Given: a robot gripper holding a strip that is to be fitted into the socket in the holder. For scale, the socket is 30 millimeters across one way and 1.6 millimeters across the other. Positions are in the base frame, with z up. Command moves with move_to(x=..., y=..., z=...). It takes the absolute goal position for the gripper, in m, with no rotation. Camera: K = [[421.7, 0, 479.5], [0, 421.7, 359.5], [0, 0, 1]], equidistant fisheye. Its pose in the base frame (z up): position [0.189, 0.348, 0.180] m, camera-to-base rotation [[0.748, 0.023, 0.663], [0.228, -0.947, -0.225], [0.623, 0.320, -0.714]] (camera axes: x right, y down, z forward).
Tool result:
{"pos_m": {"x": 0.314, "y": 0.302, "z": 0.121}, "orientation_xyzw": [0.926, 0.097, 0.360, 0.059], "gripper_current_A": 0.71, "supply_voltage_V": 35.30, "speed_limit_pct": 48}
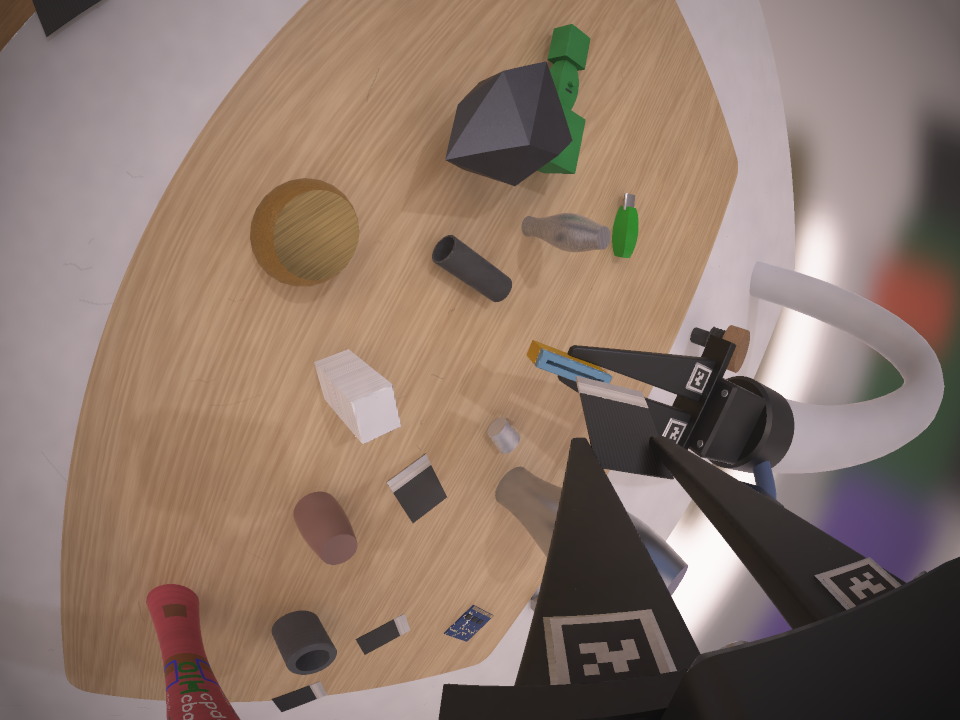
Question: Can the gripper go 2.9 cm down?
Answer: move_to(x=0.314, y=0.302, z=0.092)

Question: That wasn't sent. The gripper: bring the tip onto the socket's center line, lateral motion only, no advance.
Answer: move_to(x=0.311, y=0.298, z=0.119)
